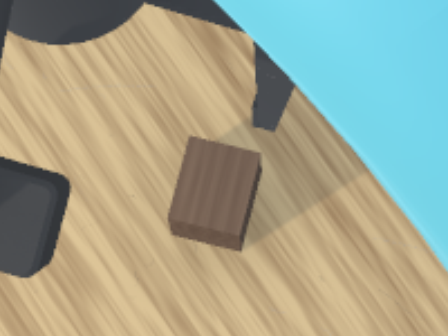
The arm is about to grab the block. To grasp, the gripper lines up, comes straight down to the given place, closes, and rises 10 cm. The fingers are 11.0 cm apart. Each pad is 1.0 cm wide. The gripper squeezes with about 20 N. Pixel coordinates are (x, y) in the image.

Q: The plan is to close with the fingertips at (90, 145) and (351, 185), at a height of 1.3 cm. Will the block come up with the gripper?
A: Yes.
